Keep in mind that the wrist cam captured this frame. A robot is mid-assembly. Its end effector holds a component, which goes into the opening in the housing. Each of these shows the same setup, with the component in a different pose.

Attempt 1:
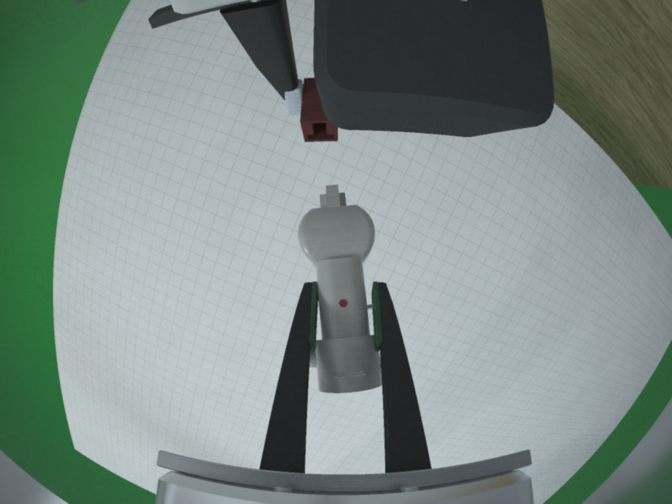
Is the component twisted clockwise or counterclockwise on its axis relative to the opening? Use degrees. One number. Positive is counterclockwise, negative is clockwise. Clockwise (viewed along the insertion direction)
-2
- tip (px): x=332, y=190
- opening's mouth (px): x=319, y=131
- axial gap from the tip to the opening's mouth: 25.9 mm

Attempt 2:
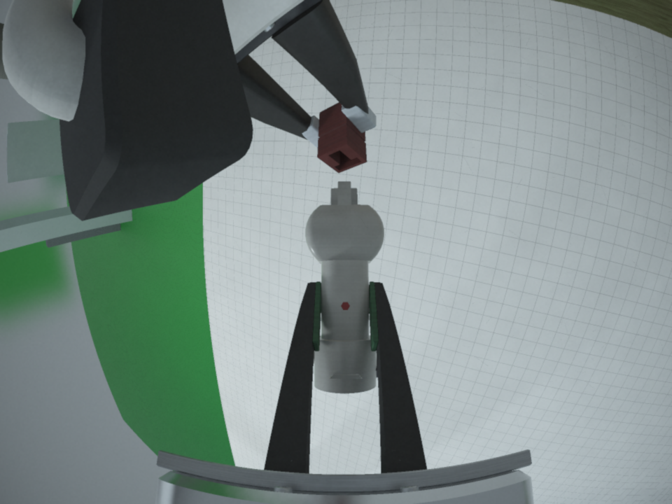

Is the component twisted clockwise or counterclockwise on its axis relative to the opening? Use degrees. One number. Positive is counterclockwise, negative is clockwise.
-36
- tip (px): x=344, y=185
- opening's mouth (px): x=342, y=159
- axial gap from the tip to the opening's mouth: 12.7 mm

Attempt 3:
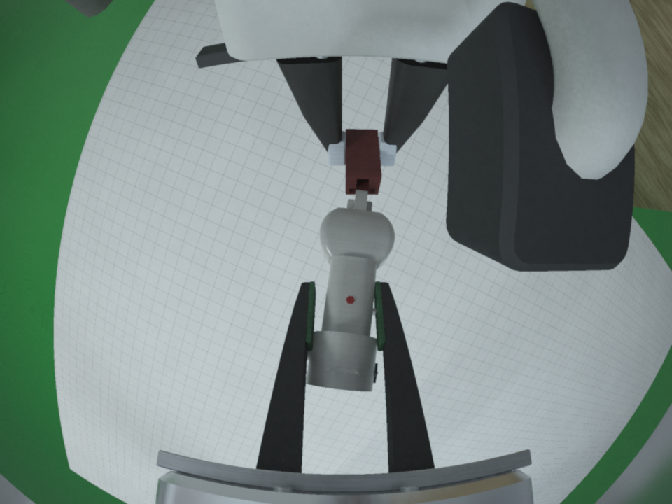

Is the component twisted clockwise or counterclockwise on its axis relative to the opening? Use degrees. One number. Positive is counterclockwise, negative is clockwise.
-2
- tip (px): x=360, y=197
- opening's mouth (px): x=363, y=186
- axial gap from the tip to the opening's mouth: 4.8 mm

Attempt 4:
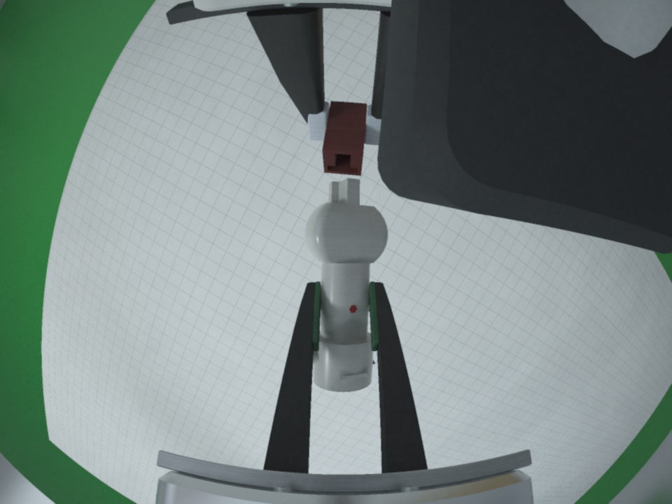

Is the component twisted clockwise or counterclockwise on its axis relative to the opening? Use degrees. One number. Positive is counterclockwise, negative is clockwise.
-25
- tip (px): x=347, y=181
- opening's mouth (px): x=342, y=163
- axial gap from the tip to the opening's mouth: 5.4 mm

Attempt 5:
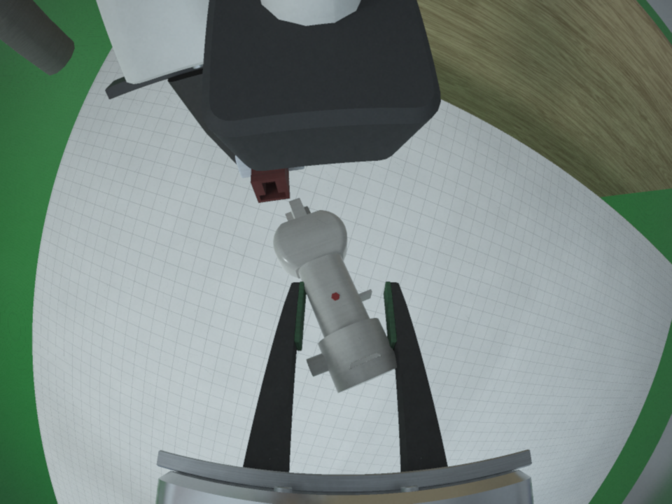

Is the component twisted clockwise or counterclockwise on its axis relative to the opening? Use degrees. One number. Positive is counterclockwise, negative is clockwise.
0
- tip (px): x=295, y=206
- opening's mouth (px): x=271, y=190
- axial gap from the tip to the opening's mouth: 5.8 mm

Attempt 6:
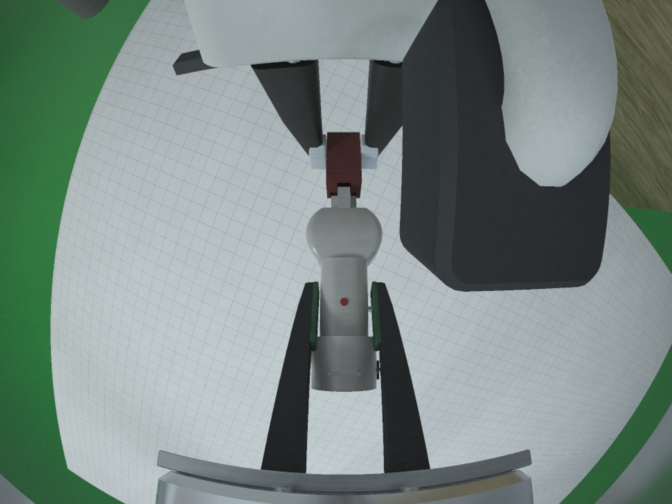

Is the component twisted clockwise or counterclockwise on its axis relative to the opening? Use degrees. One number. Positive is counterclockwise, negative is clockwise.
0
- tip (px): x=343, y=193
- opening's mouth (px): x=343, y=189
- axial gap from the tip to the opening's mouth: 1.8 mm

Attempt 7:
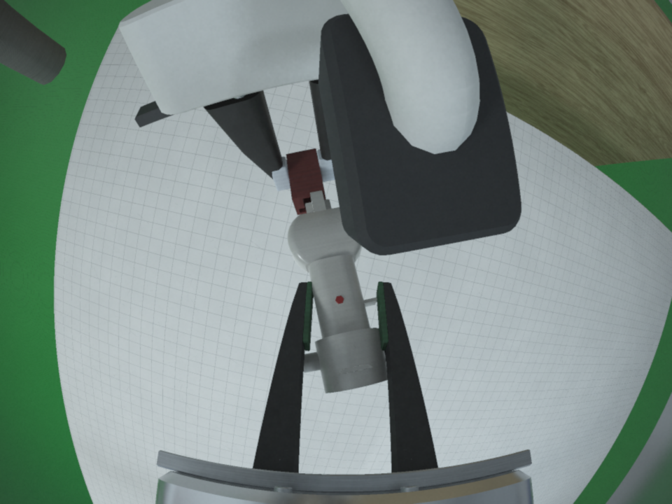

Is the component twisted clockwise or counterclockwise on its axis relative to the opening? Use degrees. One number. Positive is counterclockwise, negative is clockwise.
-2
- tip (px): x=316, y=198
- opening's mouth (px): x=310, y=204
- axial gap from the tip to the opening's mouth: 2.6 mm

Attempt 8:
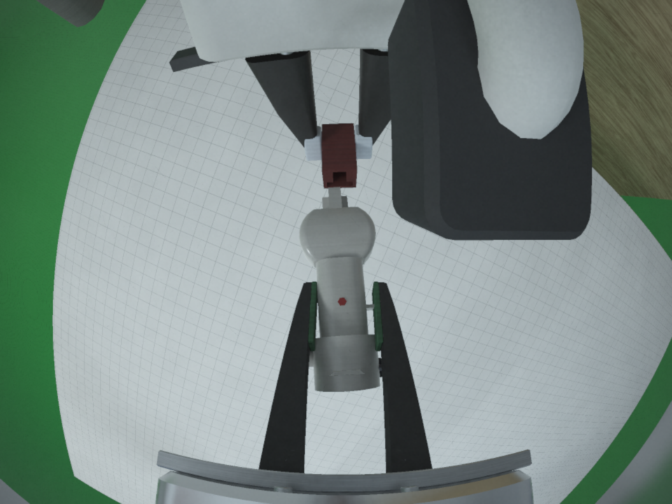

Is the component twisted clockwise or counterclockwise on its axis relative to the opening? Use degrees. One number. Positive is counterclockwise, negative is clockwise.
-1
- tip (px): x=334, y=193
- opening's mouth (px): x=339, y=179
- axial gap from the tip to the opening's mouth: 7.8 mm
